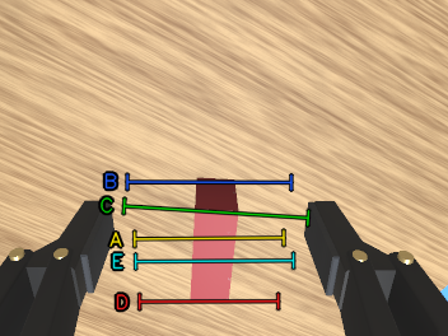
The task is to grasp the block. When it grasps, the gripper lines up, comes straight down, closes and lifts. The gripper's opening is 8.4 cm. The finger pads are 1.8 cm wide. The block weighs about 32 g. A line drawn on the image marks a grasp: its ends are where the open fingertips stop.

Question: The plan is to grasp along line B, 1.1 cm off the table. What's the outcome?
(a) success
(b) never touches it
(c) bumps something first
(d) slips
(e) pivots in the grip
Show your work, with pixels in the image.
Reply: Open fingertips: (127, 181) and (291, 182)
Way in: clear.
The fingers overlap it by 1.7 cm from their tips.
Width at the pads: 2.0 cm
Once gripped, the pads press on it head-on.
Weight: about 32 g
Center of mass: (212, 239), 2.9 cm horizontally from the middle of where it's gripped
The pads can hold that.
Answer: a
